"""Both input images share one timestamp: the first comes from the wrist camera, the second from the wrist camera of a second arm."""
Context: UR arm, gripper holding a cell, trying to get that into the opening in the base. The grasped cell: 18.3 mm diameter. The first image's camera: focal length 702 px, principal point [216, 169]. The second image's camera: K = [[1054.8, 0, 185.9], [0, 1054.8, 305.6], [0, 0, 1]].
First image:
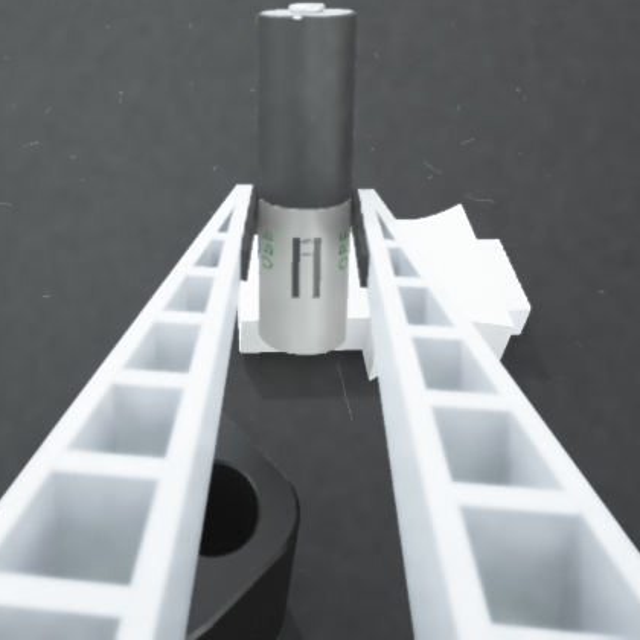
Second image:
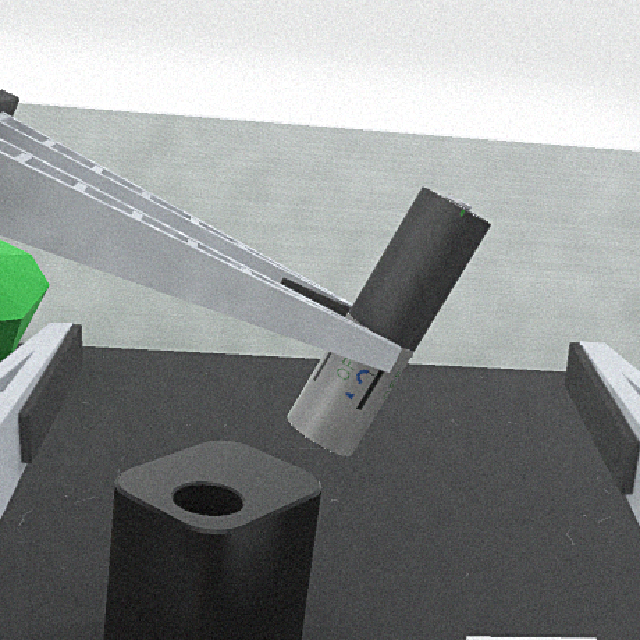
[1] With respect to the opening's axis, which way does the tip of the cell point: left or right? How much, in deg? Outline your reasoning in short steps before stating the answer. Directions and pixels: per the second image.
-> Tip at [318, 436]
50 mm back along its center line: [424, 260]
If it were straight, that would be at [344, 238]
The difference has a component of 83.6 px right
At about 4.31 px/mm, that's 83.6 / 4.31 = 19.4 mm
Its upper end leans asin(19.4 / 50) = 23° that way, so its tip points left
=> left, 23°
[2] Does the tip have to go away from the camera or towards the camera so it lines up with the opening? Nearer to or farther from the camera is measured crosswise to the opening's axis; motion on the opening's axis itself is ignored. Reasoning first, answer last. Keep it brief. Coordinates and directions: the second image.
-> The second image: tip at [318, 436], opening at [208, 498]
The first image: tip at [302, 332], opening at [213, 505]
Let g be the gap along the axis, d the offset away from the second image's camera, and s the offset to the right in the second image
s ≈ 26.3 mm
In the second image it looks 17.9 mm out along the axis: 0.9 g + 0.44 d - 0.02 s = 17.9
In the first image it looks 19.1 mm across the axis (right is positive): -0.98 d + 0.22 s = 19.1
Solving: g = 27.1 mm, d = -13.6 mm
=> away
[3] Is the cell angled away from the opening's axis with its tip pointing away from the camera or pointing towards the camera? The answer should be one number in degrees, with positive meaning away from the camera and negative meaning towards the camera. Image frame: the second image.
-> -6
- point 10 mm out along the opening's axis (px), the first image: [212, 482]
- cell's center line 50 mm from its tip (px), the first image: [305, 93]
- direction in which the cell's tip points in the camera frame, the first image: [0.02, 0.96, 0.28]
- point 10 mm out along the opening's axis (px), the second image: [211, 464]
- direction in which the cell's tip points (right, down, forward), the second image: [-0.47, 0.86, 0.20]
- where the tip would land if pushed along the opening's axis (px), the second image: [305, 535]
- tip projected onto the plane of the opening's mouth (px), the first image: [293, 405]
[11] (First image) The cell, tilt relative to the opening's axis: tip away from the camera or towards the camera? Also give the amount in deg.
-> towards, 23°
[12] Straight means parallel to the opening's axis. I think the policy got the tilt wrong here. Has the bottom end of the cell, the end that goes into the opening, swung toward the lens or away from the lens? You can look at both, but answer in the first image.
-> toward
